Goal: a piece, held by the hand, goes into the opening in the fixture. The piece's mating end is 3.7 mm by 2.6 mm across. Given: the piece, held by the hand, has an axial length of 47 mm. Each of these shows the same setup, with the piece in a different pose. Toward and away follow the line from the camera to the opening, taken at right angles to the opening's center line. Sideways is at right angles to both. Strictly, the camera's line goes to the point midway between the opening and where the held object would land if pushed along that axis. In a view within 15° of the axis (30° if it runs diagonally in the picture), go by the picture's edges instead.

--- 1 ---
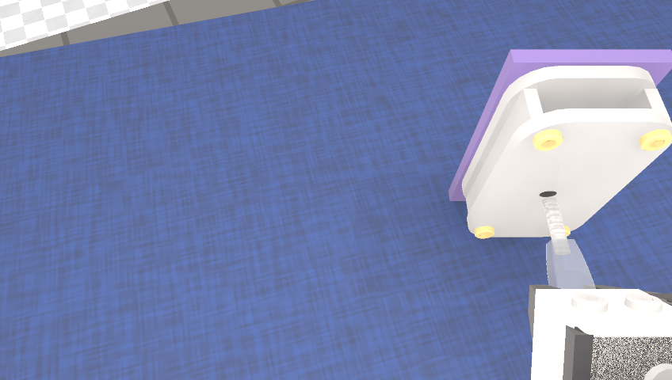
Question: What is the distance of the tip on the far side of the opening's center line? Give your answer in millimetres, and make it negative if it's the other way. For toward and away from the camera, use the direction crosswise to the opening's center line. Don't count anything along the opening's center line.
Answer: 0.0

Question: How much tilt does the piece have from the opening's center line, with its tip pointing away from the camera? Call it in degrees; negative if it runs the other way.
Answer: 0

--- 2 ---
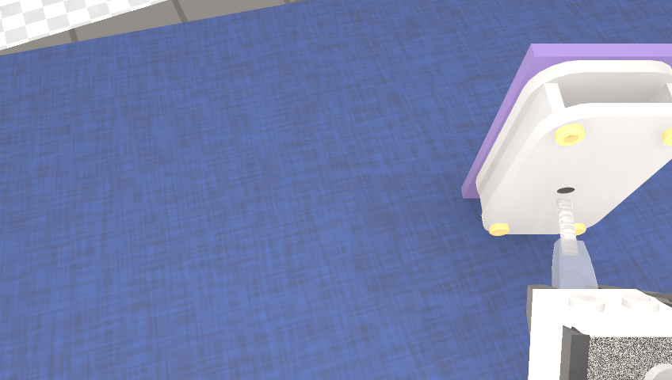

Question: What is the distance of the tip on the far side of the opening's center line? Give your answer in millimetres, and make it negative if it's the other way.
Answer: 1.1

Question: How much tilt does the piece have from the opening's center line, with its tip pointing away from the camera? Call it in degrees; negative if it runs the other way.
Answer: 4

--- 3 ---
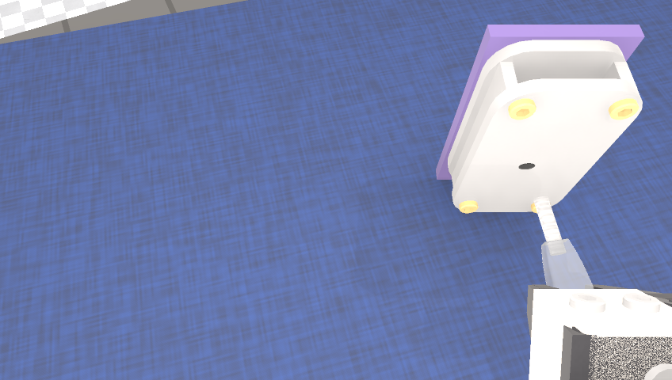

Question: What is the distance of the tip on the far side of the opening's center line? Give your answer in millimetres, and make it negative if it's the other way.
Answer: -3.0

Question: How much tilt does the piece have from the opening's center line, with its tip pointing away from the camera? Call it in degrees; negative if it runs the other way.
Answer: -7

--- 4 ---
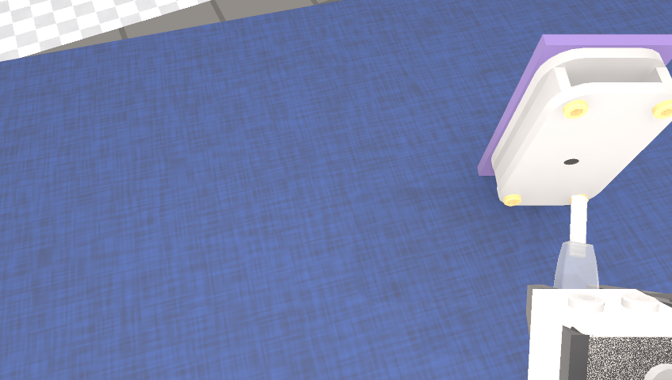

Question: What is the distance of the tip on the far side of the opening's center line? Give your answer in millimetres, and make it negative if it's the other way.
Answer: -21.3

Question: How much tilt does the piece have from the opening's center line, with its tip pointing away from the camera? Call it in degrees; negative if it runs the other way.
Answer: -8

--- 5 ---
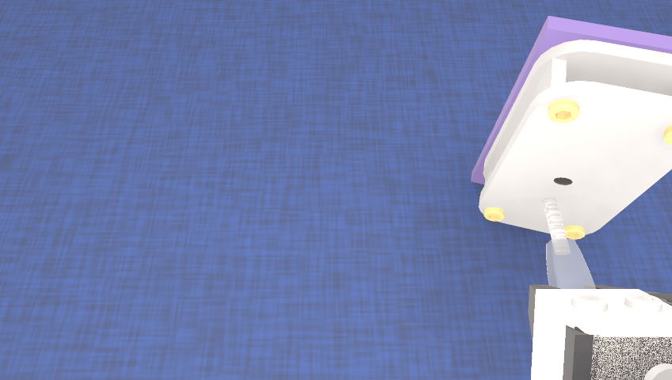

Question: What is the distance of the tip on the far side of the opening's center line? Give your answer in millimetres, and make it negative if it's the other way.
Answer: 5.0

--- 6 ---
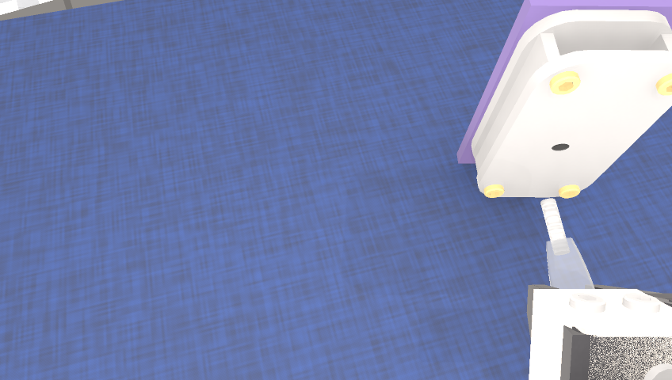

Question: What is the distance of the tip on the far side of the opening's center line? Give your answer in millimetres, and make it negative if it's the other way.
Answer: 5.0

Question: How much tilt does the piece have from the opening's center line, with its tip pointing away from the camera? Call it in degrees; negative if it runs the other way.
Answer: 3

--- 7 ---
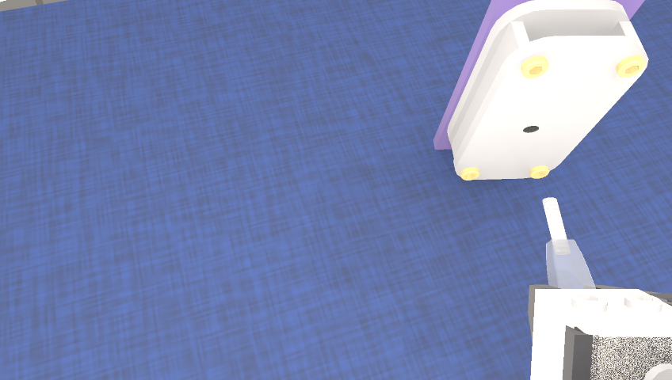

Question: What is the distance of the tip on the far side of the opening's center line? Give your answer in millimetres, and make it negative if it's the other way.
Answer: 1.3

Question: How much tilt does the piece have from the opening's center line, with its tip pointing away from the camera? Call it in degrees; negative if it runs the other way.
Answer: 3

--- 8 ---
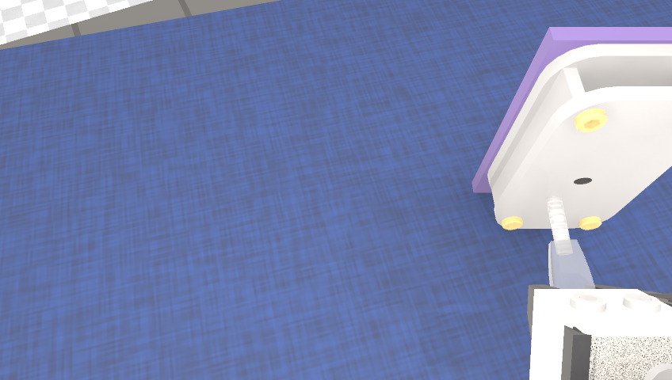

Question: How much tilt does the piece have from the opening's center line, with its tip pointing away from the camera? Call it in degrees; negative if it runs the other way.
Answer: -6
